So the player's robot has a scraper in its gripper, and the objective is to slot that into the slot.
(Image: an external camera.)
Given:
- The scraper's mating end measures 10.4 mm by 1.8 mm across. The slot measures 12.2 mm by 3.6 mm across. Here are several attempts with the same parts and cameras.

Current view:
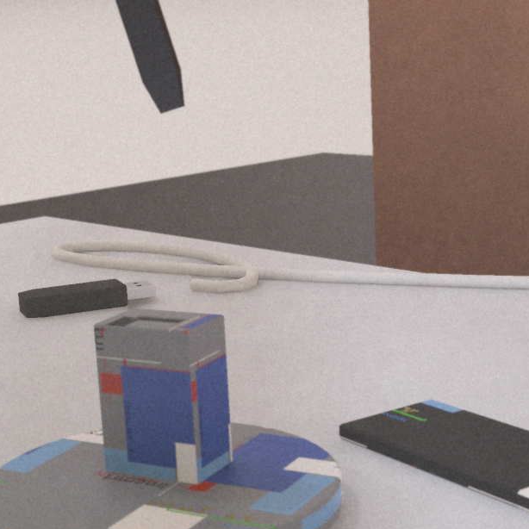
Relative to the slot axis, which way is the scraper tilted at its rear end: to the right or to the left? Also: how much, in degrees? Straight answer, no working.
left, 14 deg
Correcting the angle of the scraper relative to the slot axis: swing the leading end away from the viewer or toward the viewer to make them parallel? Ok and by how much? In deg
away, 4 deg
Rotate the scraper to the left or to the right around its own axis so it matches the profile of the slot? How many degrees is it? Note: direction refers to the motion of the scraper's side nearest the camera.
right, 6 deg
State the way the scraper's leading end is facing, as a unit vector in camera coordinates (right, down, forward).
[0.31, 0.94, 0.16]
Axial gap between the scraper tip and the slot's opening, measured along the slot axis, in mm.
46 mm

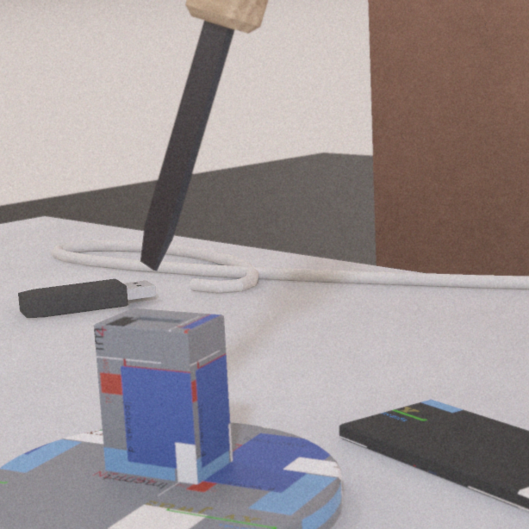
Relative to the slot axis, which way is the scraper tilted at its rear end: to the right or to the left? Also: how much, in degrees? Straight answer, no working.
right, 20 deg
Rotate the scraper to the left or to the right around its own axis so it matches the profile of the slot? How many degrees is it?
right, 30 deg
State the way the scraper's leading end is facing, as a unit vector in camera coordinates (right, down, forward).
[-0.28, 0.93, 0.22]
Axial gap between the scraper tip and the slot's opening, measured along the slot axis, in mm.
13 mm

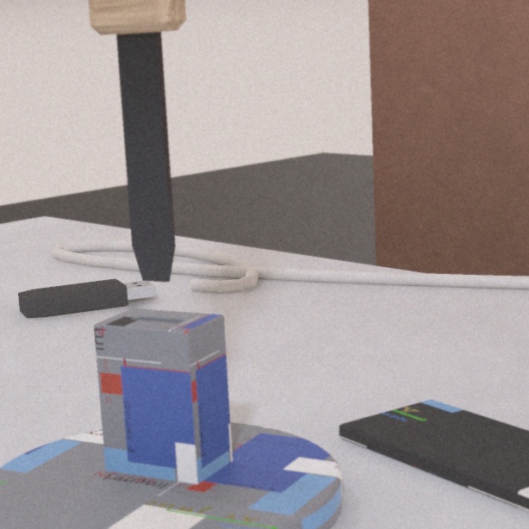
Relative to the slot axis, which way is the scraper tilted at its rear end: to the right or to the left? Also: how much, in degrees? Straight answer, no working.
0 deg
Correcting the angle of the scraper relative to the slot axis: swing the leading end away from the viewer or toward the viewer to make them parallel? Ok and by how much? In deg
0 deg
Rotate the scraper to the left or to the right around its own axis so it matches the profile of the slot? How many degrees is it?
0 deg
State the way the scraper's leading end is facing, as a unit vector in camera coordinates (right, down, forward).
[0.06, 0.97, 0.23]
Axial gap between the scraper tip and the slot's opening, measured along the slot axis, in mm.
9 mm

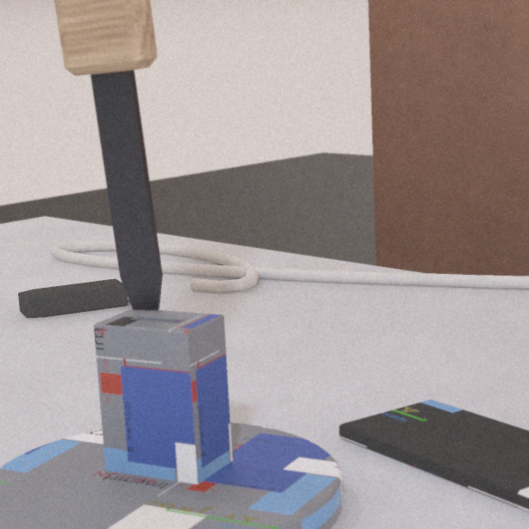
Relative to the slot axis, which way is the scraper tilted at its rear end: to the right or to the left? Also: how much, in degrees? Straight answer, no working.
left, 4 deg
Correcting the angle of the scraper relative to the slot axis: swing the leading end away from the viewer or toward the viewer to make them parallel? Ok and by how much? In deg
toward, 1 deg
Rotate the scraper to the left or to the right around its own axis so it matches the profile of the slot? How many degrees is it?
left, 2 deg
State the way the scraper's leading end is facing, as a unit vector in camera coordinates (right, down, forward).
[0.13, 0.96, 0.24]
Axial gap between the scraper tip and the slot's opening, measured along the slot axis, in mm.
1 mm

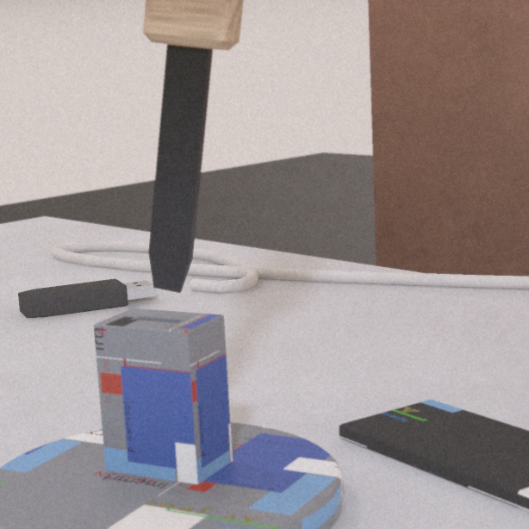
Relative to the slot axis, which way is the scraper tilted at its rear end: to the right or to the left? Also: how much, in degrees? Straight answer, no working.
right, 9 deg
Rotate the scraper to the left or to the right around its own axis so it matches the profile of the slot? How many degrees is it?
left, 3 deg
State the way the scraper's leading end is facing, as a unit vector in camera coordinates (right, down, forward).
[-0.09, 0.97, 0.22]
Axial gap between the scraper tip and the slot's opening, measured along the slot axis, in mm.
6 mm

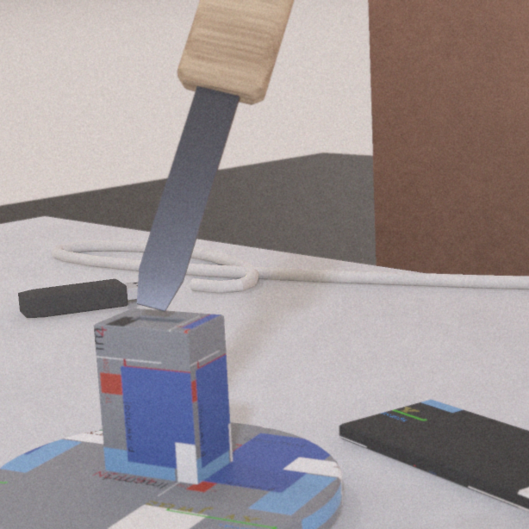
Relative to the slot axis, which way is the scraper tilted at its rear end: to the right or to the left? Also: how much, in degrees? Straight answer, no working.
right, 21 deg
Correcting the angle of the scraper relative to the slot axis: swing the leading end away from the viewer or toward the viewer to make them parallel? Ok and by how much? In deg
away, 28 deg
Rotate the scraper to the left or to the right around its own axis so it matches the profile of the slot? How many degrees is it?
left, 23 deg
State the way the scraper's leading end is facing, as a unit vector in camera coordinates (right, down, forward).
[-0.28, 0.93, -0.25]
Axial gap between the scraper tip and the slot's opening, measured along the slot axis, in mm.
3 mm
